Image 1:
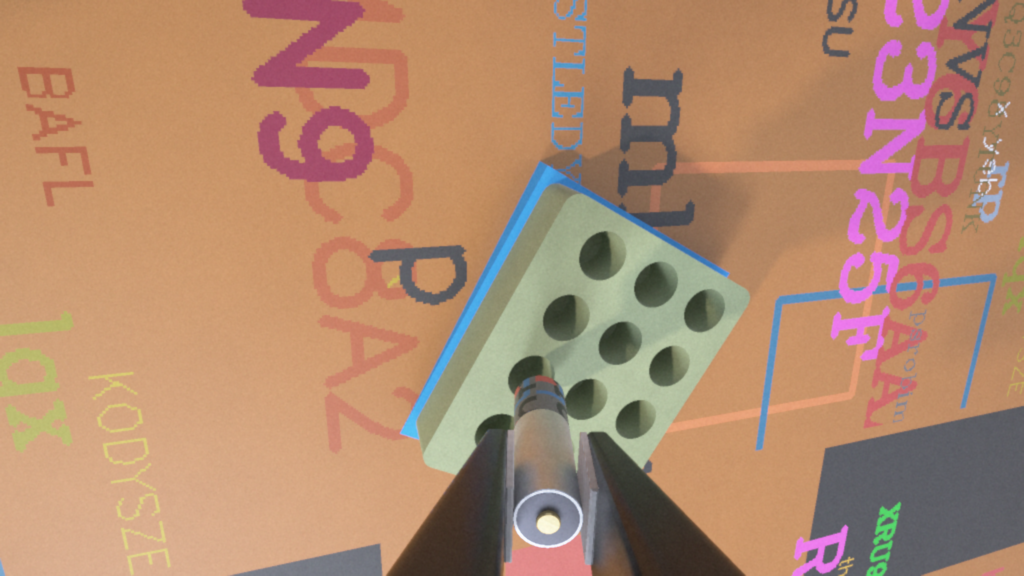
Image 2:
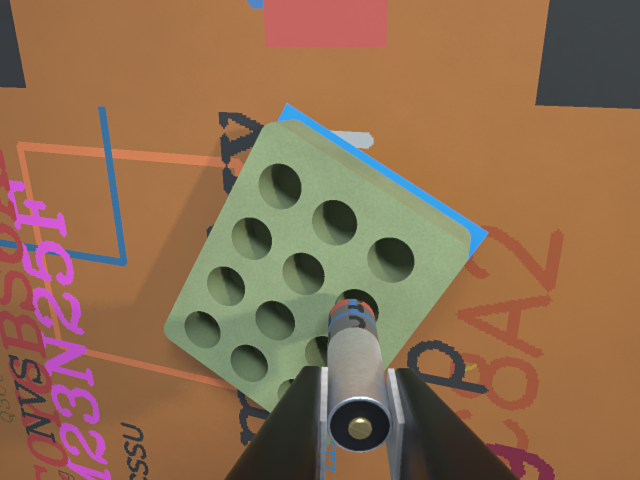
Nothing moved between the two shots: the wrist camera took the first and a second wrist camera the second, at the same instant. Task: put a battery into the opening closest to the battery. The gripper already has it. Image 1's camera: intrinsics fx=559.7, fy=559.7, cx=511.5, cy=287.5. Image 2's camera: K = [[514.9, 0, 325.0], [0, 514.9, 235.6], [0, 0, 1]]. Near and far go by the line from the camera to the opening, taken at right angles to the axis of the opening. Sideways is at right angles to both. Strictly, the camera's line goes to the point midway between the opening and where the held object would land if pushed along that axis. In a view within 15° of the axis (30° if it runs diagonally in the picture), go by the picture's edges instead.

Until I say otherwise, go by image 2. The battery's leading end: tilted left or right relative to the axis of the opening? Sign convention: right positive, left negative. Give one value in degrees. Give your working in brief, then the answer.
Leading end at (351, 319)
50 mm back along its center line: (359, 426)
If it were straight, that would be at (294, 412)
The difference has a component of 63.0 px right
At about 4.7 px/mm, that's 63.0 / 4.7 = 13.4 mm
Its tail end leans asin(13.4 / 50) = 16° that way, so its leading end points left
=> -16
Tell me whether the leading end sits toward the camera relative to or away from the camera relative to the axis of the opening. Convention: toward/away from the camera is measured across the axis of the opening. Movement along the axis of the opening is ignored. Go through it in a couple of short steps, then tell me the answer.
Image 2: leading end at (351, 319), opening at (356, 310)
Image 1: leading end at (539, 397), opening at (531, 377)
Let g be the gap along the axis, d the offset away from image 2's camera, and s the offset to the right in image 2
s ≈ 0.1 mm
In image 2 it looks 3.2 mm out along the axis: 0.46 g + 0.89 d = 3.2
In image 1 it looks 5.9 mm out along the axis: 0.56 g - 0.45 d - 0.7 s = 5.9
Solving: g = 9.6 mm, d = -1.4 mm
=> Toward
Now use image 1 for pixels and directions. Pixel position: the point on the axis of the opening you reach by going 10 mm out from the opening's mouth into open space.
(542, 394)
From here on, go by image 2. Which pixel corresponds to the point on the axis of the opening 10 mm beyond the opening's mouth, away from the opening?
(348, 323)
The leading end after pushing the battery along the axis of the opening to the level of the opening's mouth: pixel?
(358, 307)
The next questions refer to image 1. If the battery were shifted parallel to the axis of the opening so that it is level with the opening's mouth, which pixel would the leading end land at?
(529, 381)
